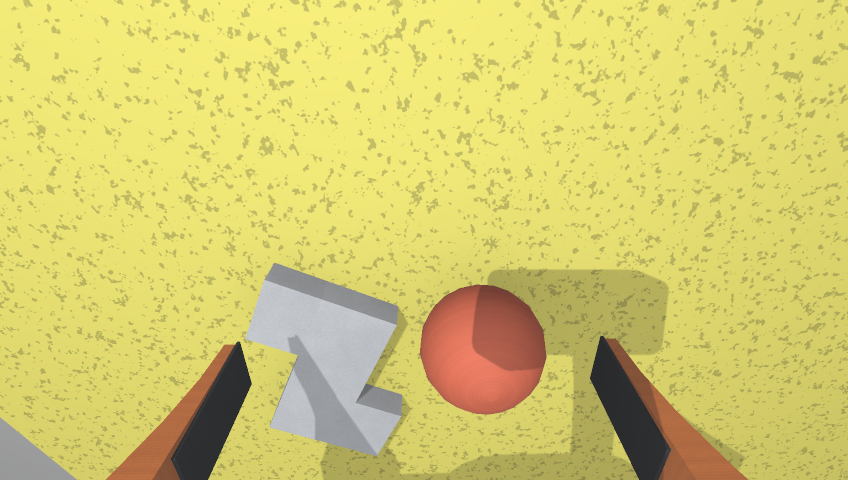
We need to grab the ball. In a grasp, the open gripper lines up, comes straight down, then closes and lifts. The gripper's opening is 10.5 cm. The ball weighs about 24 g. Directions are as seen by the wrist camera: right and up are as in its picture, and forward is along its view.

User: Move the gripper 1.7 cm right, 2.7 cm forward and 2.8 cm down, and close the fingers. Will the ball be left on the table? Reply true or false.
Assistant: true

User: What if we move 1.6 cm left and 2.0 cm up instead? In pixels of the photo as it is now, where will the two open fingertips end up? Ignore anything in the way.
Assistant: (194, 296) and (543, 291)

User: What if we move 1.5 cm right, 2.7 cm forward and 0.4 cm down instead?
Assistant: (318, 351) and (604, 347)

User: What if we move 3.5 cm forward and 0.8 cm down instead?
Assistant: (285, 357) and (558, 352)
